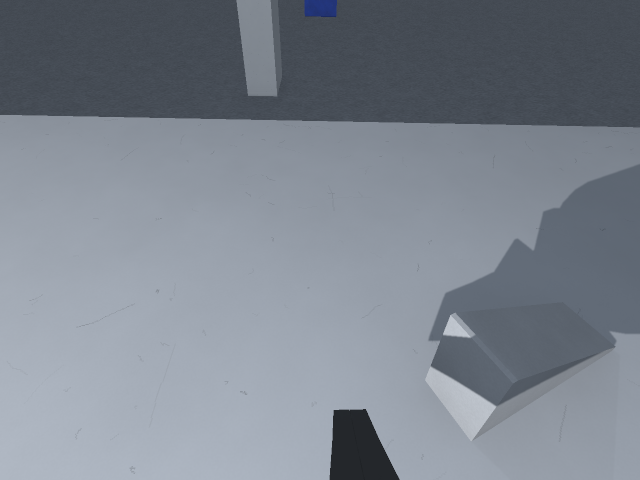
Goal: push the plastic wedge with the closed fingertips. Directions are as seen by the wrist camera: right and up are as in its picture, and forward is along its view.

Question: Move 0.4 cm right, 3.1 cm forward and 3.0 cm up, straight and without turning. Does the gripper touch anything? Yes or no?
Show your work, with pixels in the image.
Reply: Path of the gripper's tip: (349, 427) to (353, 304)
Height above the table: 3.8 cm to 3.8 cm
Nothing is in the way.
Answer: No
